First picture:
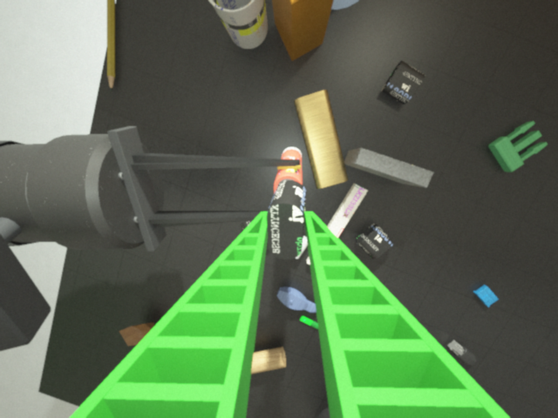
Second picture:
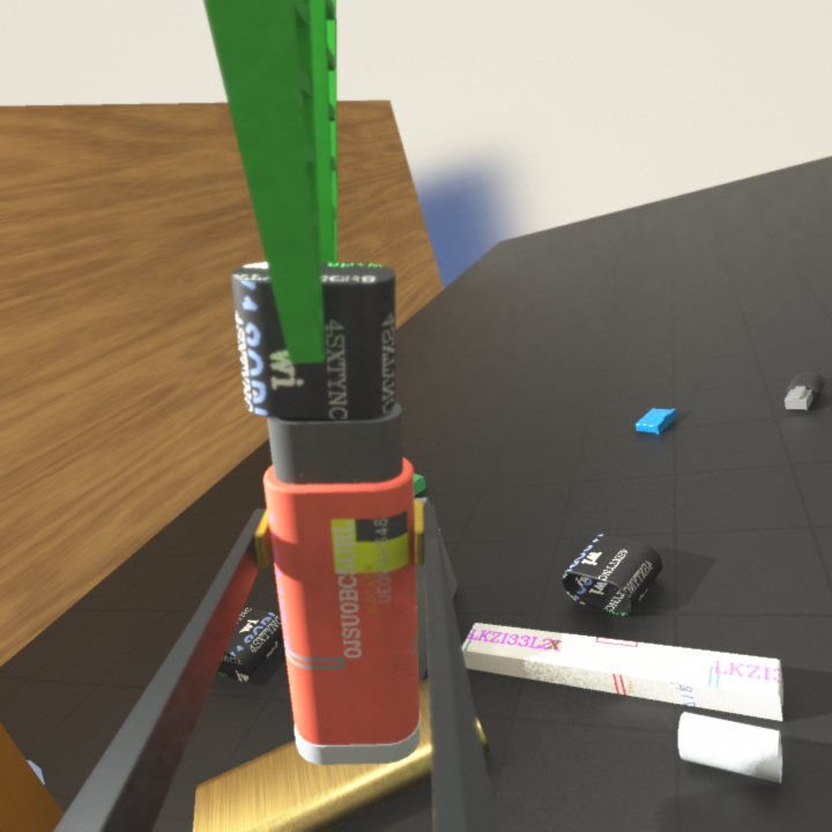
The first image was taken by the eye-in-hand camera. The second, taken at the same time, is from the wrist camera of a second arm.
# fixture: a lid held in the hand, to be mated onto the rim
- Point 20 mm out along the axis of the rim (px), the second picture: (328, 324)
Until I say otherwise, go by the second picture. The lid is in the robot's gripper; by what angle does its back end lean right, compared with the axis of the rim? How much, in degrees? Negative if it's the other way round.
1
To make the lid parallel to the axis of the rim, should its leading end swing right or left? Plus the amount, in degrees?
1° right
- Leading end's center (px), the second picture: (321, 401)
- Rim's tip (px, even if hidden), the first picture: (286, 209)
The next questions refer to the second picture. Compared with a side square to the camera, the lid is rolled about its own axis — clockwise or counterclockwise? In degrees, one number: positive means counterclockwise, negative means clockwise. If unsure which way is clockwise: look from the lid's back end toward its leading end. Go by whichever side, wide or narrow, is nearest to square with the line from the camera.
-9
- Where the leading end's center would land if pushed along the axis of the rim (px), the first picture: (290, 204)
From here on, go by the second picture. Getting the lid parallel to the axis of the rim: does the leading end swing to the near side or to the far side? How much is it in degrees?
4° to the near side
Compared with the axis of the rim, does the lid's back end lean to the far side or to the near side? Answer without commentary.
Near side
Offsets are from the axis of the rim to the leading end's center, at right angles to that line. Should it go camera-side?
Yes.
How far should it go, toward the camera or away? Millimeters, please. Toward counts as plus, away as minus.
+2.9 mm
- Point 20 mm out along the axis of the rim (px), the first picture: (285, 225)
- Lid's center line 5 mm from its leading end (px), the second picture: (320, 381)
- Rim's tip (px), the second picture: (334, 410)
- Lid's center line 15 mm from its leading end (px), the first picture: (288, 218)
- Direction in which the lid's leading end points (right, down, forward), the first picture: [0.15, -0.48, 0.87]
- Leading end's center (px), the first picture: (290, 205)
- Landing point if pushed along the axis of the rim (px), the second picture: (322, 407)
